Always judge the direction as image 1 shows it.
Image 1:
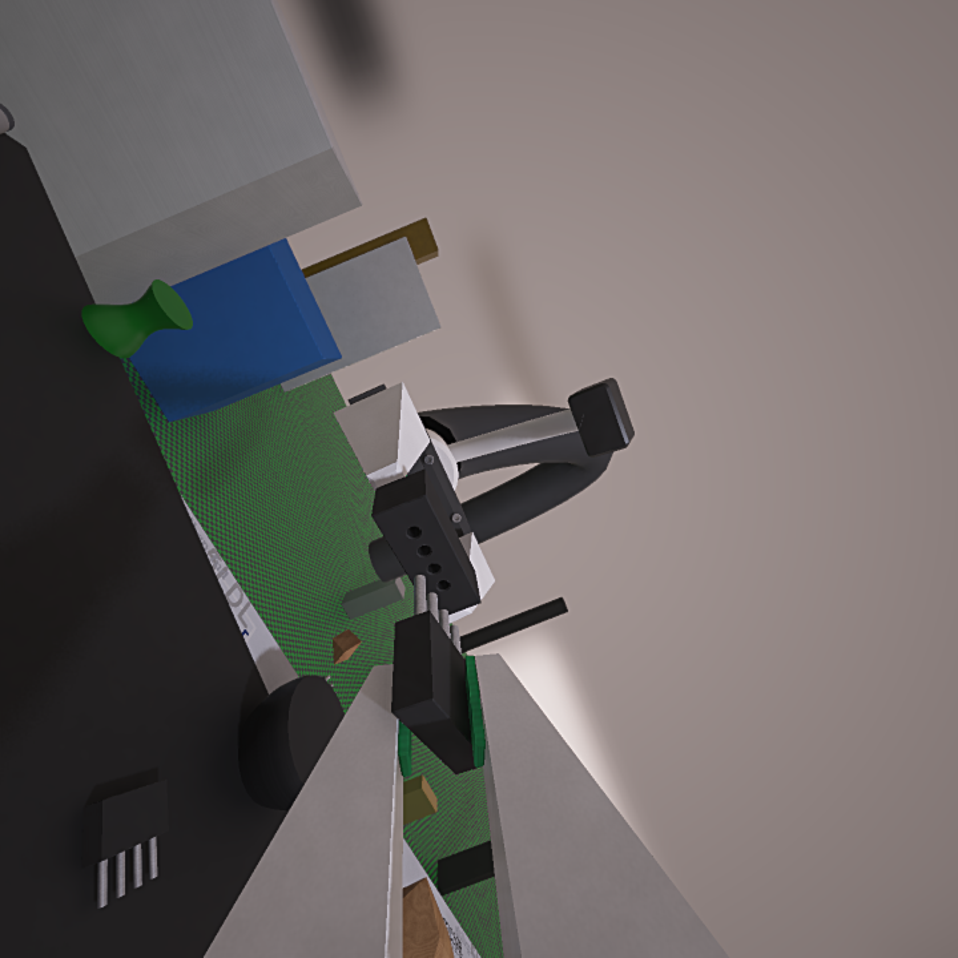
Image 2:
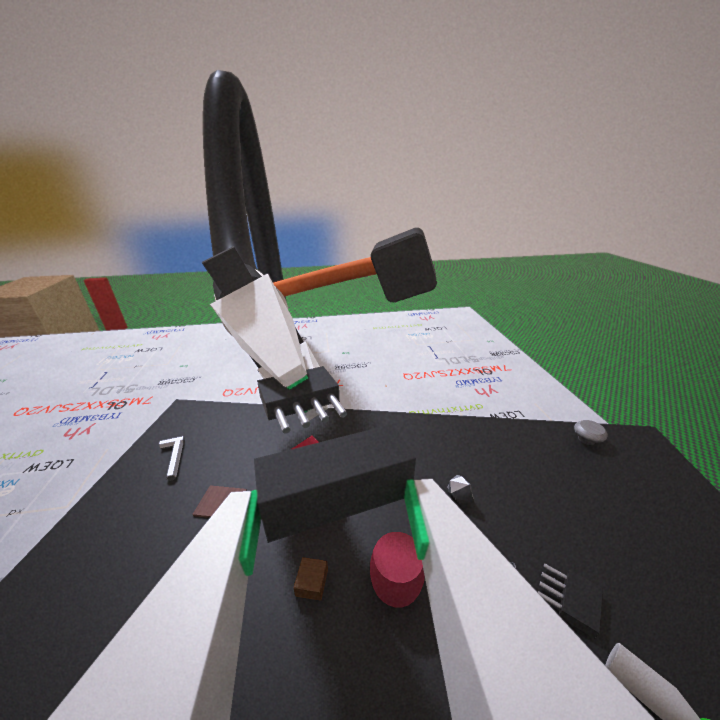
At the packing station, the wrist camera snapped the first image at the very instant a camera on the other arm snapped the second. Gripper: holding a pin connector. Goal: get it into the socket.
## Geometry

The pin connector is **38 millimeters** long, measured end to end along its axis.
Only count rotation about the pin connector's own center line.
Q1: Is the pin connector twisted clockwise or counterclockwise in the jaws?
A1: counterclockwise

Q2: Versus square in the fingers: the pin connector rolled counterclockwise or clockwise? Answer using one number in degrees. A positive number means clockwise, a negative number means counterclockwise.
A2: -22

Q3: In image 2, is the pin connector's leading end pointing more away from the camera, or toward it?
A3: toward
